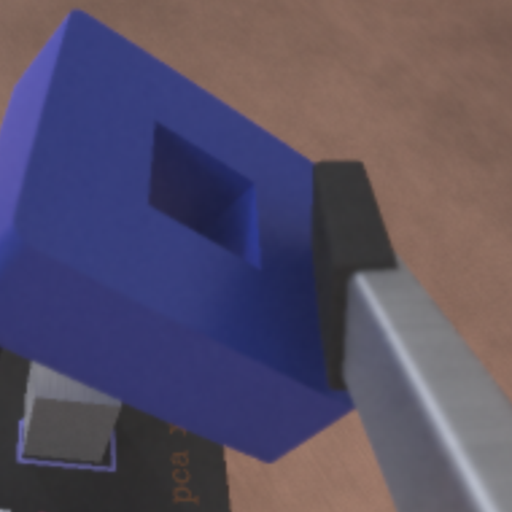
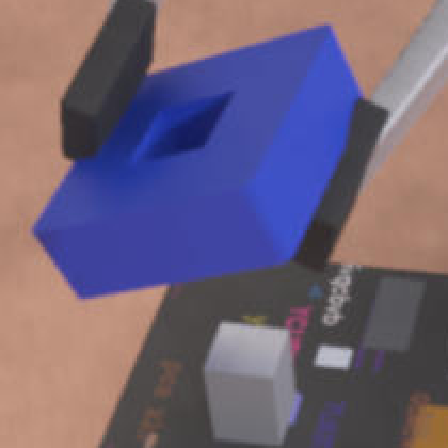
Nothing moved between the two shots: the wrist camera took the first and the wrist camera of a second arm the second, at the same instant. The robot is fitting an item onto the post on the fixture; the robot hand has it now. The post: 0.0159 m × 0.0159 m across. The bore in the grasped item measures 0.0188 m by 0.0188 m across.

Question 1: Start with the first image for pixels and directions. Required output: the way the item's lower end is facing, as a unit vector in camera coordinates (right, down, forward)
[-0.64, 0.58, 0.51]
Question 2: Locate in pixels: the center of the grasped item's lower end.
(135, 262)
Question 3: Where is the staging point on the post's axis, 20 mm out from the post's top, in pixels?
(98, 298)
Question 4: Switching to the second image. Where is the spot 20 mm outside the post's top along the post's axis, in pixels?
(237, 278)
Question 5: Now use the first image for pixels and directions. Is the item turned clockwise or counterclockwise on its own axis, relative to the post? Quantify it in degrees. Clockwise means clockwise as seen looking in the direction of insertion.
5° clockwise
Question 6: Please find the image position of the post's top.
(79, 366)
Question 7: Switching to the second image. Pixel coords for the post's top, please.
(246, 349)
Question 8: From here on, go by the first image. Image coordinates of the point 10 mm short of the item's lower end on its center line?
(175, 223)
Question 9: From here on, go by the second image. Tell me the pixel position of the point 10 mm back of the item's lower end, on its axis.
(198, 158)
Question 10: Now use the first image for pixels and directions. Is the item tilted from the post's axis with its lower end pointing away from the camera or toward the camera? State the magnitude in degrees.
5° toward
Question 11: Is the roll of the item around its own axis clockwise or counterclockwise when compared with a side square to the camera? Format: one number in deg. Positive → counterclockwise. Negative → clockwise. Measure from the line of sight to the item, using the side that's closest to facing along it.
27
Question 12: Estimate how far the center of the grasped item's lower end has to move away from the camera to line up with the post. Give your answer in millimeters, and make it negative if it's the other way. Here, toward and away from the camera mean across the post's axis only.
4.5
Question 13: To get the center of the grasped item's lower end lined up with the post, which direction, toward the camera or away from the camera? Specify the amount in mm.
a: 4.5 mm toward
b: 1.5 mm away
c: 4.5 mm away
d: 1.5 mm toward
c
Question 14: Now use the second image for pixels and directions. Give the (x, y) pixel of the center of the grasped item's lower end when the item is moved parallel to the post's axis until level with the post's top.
(240, 332)
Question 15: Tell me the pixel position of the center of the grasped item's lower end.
(222, 199)
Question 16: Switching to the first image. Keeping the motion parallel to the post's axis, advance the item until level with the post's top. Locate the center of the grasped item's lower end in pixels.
(94, 391)
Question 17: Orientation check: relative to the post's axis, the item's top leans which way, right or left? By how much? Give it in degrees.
21° right
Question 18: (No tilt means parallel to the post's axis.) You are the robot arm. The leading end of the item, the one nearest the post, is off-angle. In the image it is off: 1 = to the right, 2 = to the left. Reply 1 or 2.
2
